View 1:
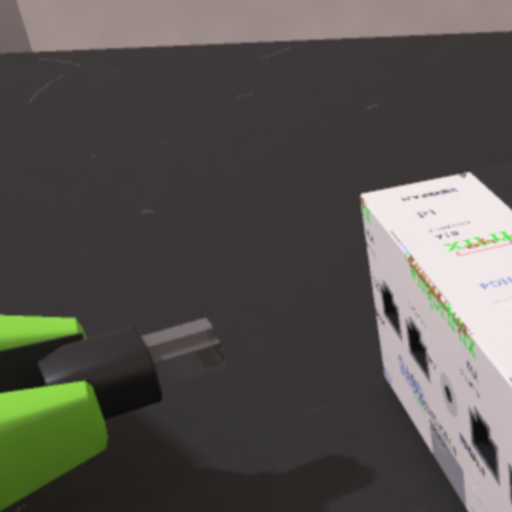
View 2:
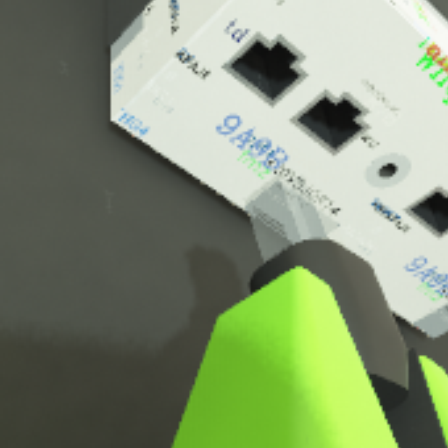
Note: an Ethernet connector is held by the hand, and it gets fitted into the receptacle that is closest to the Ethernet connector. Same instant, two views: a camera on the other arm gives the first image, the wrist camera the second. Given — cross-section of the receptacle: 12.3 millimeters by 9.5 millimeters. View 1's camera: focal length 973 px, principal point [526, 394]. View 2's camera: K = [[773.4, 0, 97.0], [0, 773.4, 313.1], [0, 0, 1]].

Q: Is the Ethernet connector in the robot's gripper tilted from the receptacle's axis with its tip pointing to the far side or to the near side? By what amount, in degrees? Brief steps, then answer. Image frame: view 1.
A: If it were straight, the Ethernet connector would be seen about 88° from end-on
It's seen about 79° from end-on
Its tail end leans 88 - 79 = 9° to the near side, so its tip points to the far side
Answer: 9° to the far side
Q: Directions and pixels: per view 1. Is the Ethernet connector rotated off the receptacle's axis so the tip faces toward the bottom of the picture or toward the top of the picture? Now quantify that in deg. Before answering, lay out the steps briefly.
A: Tip at [214, 343]
20 mm back along its center line: [125, 370]
If it were straight, that would be at [123, 364]
The difference has a component of 5.5 px toward the bottom of the picture
At about 4.59 px/mm, that's 5.5 / 4.59 = 1.2 mm
Its tail end leans asin(1.2 / 20) = 3° that way, so its tip points toward the top of the picture
Answer: 3° up
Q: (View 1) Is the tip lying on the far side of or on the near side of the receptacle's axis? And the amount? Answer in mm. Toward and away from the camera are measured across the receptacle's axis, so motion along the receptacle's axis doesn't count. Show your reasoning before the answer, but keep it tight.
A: View 1: tip at [214, 343], receptacle at [390, 311]
View 2: tip at [283, 200], receptacle at [265, 71]
Let g be the gap along the axis, d the offset away from view 1's camera, and s the offset downward in view 1
s ≈ -2.4 mm
In view 1 it looks 40.3 mm out along the axis: 0.98 g + 0.22 d = 40.3
In view 2 it looks -1.8 mm across the axis (right is positive): -0.87 d - 0.49 s = -1.8
Solving: g = 40.4 mm, d = 3.4 mm
Answer: 3.4 mm to the far side
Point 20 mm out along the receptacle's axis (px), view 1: [308, 331]
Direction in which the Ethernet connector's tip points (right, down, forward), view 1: [0.84, -0.32, 0.44]
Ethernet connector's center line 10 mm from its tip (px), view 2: [300, 249]
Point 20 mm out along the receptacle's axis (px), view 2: [280, 134]
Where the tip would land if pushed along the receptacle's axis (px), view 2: [252, 57]
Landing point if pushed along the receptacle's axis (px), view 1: [385, 302]
